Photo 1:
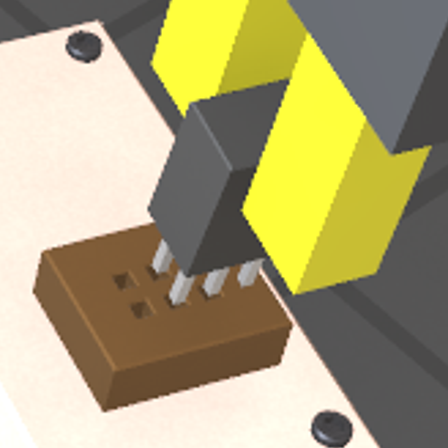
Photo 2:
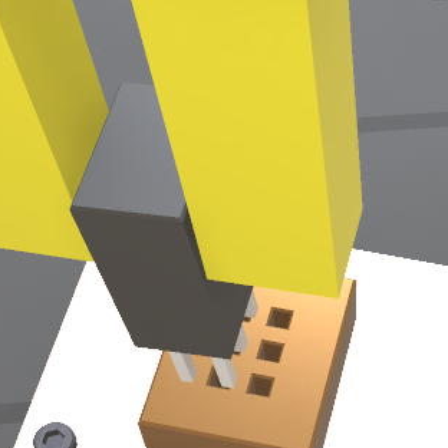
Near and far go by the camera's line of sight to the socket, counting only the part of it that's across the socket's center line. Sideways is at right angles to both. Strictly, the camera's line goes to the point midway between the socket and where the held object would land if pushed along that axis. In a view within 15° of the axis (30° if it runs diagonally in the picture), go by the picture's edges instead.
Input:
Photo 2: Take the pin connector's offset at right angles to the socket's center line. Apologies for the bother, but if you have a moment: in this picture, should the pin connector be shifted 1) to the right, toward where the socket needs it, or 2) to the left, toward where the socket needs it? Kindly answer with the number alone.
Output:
1

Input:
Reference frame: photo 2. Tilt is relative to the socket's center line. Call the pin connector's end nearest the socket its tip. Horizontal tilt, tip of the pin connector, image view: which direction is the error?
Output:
Right

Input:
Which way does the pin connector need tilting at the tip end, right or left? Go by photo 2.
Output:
Left

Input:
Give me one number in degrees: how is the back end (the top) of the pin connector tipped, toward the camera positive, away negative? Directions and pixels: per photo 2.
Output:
-2°

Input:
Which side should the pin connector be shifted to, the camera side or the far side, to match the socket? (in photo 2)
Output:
The far side, 1.6 mm.

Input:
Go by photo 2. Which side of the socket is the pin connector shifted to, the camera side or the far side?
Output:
The camera side, 1.6 mm.
